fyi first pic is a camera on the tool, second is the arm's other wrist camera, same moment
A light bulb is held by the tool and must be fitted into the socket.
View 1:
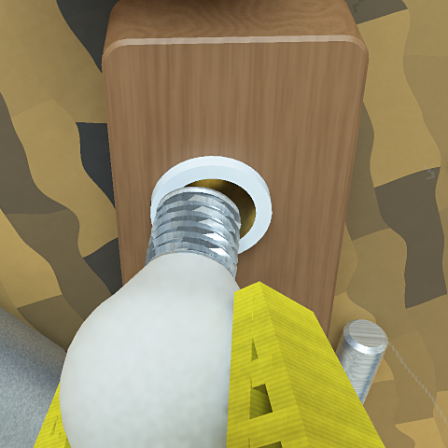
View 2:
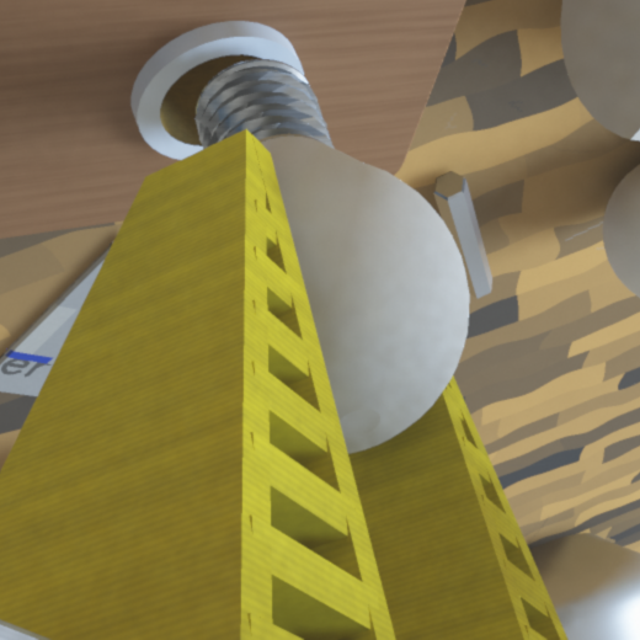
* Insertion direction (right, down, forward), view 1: [-0.01, -0.60, 0.80]
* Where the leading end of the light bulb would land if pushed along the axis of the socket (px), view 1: (198, 203)
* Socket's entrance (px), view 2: (222, 102)
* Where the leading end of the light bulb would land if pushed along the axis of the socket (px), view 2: (245, 86)
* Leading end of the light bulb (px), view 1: (198, 214)
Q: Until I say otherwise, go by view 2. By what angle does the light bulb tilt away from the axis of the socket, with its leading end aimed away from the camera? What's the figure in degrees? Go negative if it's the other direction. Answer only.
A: 10
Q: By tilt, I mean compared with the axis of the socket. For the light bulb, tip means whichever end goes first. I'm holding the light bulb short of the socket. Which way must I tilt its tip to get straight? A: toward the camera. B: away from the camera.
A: A
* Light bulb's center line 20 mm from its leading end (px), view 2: (293, 226)
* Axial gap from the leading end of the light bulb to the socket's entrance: 0.30 cm
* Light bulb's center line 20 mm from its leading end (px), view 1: (183, 317)
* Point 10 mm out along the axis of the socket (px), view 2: (249, 165)
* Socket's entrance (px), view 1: (211, 214)
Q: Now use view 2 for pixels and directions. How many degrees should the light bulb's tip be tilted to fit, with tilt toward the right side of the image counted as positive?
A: -4°
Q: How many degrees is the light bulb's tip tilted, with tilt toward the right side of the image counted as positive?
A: 4°
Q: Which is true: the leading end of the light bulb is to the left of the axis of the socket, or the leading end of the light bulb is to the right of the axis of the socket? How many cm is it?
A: 0.32 cm right
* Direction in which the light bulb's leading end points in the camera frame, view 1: [0.12, -0.69, 0.71]
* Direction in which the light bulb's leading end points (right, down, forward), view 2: [-0.27, -0.71, 0.65]
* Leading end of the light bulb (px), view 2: (254, 105)
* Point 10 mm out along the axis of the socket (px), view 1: (213, 255)
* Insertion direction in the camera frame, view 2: [-0.36, -0.78, 0.51]
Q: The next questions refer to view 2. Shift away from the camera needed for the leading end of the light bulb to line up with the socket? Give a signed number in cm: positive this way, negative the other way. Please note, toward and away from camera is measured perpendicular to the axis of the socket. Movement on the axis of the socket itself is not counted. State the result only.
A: 0.09
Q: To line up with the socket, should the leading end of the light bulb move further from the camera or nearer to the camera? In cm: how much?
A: 0.09 cm further
